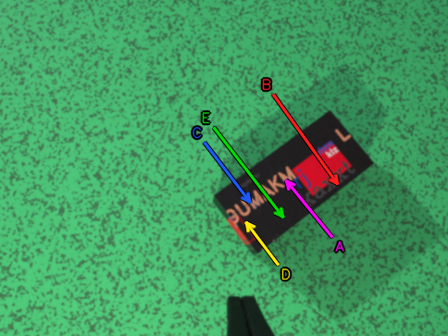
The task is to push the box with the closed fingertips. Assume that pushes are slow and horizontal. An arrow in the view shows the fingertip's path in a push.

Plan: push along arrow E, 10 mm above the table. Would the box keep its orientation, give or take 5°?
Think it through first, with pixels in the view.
The push goes from (214, 128) to (282, 216).
In the view, it goes mostly down.
The center of mass is at (290, 183).
The push's line passes left of the center of mass.
Pushing down, left of the center of mass, turns it counterclockwise.
Answer: No.
